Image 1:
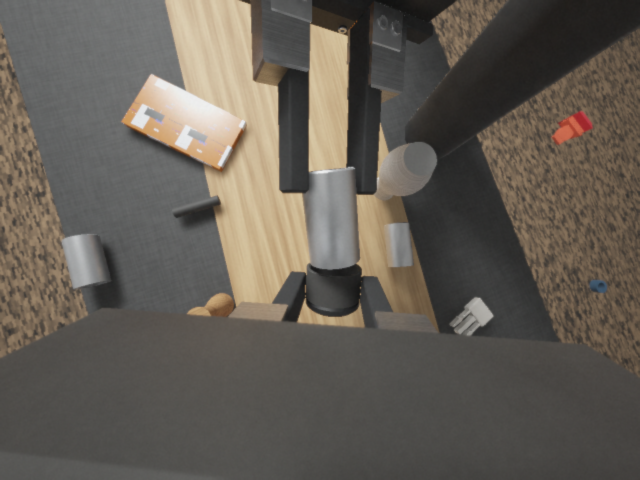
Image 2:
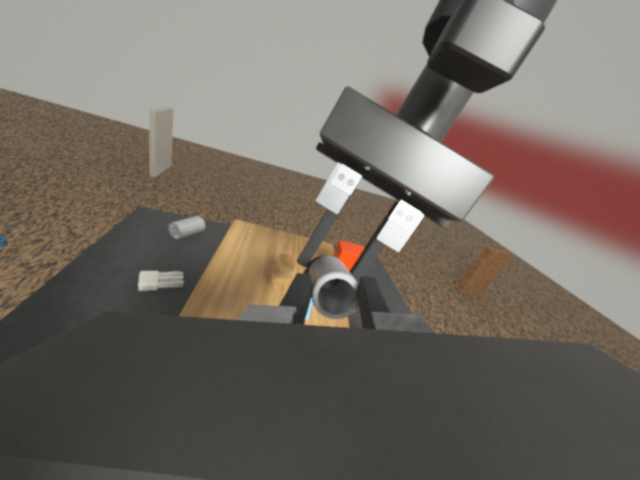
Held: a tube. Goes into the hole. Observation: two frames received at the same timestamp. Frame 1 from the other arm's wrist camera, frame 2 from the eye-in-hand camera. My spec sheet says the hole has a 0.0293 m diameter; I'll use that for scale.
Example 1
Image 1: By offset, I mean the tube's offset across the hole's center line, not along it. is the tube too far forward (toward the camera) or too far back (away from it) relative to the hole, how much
too far forward, 9.6 mm

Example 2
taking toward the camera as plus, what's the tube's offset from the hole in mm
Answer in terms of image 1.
+9.6 mm

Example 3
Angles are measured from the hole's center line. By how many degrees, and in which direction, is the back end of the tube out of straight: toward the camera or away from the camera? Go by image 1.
4°, toward the camera

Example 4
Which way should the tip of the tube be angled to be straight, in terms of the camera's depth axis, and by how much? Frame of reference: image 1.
Toward the camera, 4°

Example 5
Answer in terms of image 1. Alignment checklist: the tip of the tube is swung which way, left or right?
right

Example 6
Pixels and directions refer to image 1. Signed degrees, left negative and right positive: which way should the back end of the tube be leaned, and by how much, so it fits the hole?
+8°
